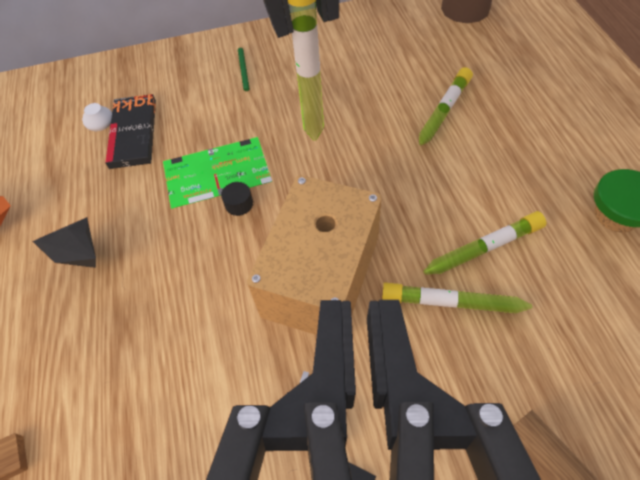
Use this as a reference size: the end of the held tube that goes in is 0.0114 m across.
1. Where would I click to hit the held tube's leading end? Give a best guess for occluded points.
[314, 139]
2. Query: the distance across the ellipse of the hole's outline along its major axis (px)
20 px
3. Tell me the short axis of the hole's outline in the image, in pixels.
16 px
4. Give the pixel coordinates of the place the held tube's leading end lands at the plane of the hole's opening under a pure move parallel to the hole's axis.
[321, 210]
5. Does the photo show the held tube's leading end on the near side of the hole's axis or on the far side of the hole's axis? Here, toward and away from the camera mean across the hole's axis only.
far side
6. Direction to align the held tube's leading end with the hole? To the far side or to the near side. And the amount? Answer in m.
near side, 0.0107 m
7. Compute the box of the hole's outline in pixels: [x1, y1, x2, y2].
[315, 214, 335, 231]
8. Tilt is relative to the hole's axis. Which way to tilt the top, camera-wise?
Away from the camera.
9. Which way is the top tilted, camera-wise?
Toward the camera.
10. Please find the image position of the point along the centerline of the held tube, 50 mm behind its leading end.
[308, 68]
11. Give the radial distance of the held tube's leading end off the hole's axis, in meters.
0.0110 m
